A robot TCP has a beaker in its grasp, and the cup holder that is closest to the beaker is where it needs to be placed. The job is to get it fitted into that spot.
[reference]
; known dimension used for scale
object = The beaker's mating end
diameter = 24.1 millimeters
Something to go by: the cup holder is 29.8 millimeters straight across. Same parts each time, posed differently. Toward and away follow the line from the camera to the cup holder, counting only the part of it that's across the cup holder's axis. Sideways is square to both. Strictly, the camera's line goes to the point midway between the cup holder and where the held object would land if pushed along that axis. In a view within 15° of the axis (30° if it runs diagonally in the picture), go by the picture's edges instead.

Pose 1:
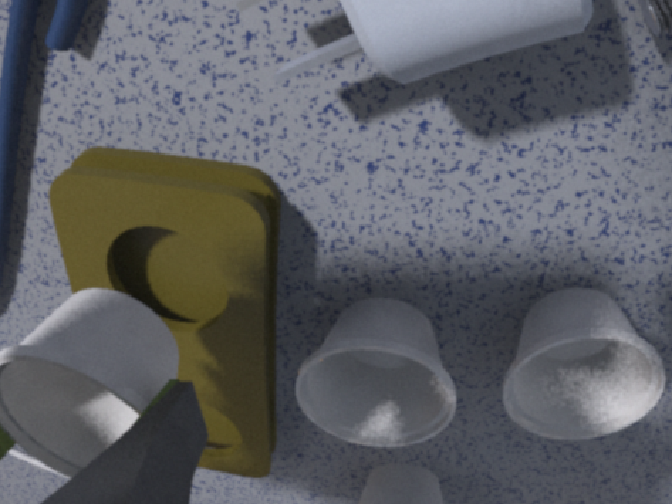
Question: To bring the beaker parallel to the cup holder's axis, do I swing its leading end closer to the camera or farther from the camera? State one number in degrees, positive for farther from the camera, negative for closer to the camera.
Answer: -2
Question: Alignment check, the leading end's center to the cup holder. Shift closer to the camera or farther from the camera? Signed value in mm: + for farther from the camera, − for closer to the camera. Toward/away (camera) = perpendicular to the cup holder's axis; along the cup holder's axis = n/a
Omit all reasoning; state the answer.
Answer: 6.3
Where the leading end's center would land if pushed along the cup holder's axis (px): [165, 259]

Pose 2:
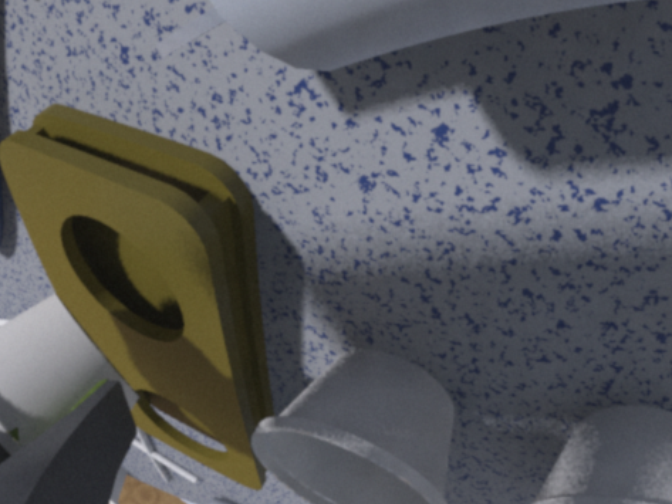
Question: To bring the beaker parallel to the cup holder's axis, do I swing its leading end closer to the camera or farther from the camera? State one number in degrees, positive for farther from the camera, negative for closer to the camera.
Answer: 18
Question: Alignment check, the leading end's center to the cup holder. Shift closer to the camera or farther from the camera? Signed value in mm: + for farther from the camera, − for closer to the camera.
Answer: -5.9
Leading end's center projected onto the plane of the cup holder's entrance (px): [127, 307]

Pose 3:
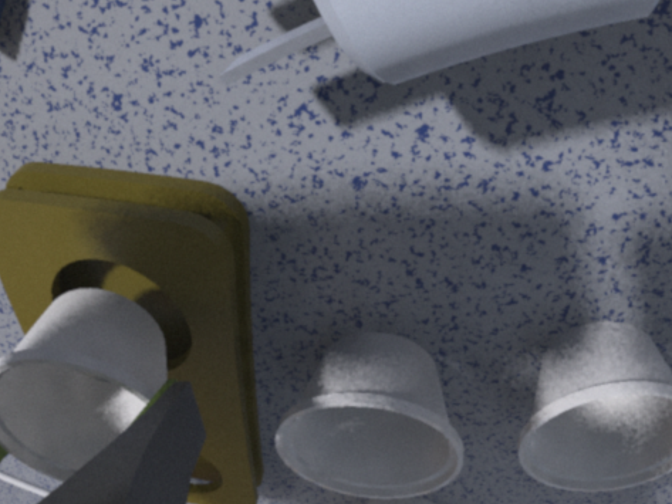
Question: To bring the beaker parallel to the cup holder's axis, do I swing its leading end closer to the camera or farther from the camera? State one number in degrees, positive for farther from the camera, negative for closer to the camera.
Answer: -9
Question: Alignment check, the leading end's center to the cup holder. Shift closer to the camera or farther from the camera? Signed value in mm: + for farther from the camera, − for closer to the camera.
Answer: -2.1
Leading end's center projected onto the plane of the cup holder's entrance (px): [111, 324]
